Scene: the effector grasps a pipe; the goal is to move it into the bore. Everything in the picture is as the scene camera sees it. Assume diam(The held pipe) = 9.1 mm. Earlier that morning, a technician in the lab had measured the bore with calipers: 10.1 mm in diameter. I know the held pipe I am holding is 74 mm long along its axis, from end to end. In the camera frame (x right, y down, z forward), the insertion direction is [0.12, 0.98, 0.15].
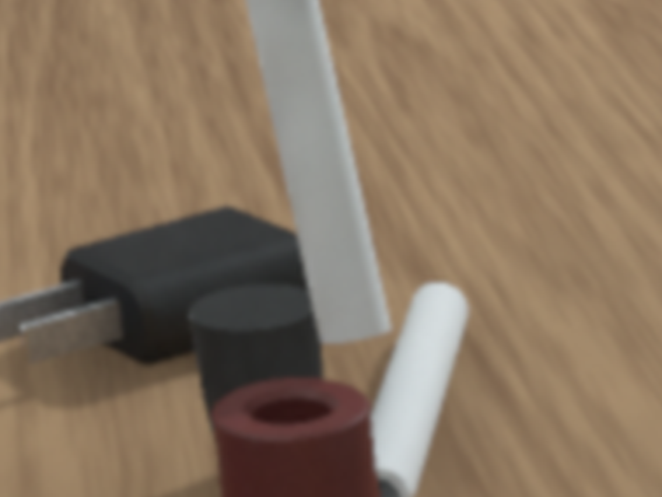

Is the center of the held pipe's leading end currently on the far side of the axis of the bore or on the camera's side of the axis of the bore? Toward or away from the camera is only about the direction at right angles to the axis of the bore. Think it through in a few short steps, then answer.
Tip at (355, 335), bore at (290, 406)
Gap along the axis ≈ 2.2 mm
Pushed straight in, it lands at (357, 351)
Its miss has a component of 49.6 px away from the camera
Scale that way ≈ 2.92 px/mm
Offset = 49.6 / 2.92 = 17.0 mm
=> Far side
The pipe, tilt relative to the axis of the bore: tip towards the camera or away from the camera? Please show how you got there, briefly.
If it were straight, the pipe would be seen about 70° from end-on
It's seen about 82° from end-on
Its top leans 82 - 70 = 12° away from the camera, so its tip points towards the camera
=> Towards
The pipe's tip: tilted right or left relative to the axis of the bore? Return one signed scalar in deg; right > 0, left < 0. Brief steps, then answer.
Tip at (355, 335)
30 mm back along its center line: (305, 107)
If it were straight, that would be at (333, 111)
The difference has a component of 27.1 px left
At about 7.82 px/mm, that's 27.1 / 7.82 = 3.5 mm
Its top leans asin(3.5 / 30) = 7° that way, so its tip points right
=> 7
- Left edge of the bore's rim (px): (250, 409)
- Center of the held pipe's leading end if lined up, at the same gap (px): (288, 389)
